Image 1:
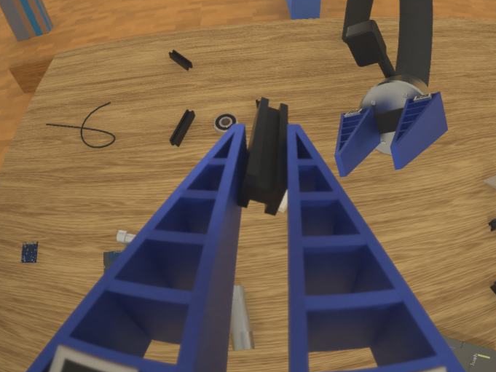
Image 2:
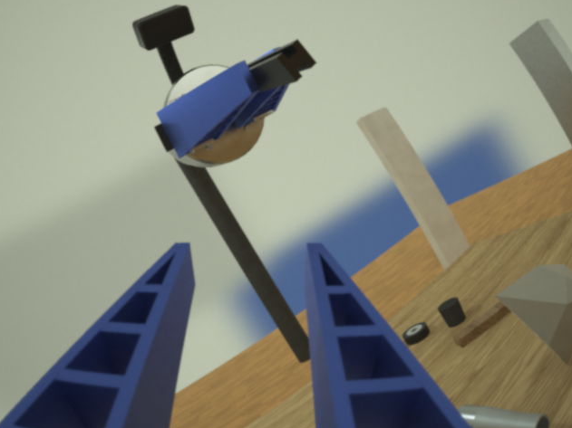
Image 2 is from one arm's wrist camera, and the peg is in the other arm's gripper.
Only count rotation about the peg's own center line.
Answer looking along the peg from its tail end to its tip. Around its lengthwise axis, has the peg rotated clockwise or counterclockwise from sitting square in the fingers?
Clockwise
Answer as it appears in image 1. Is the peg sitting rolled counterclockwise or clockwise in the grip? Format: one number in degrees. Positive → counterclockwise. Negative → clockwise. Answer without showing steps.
-19
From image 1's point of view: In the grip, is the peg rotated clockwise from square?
Yes
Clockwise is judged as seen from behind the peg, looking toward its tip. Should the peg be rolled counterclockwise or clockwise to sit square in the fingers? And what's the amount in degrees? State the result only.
Counterclockwise, 19 degrees
